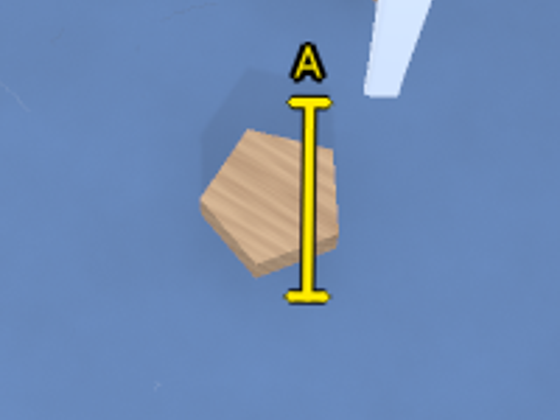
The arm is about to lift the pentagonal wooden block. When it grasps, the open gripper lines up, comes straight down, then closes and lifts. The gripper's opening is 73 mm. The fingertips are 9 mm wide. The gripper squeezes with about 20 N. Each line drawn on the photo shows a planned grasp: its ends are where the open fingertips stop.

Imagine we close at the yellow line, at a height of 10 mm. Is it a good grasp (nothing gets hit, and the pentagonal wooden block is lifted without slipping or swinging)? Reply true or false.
true
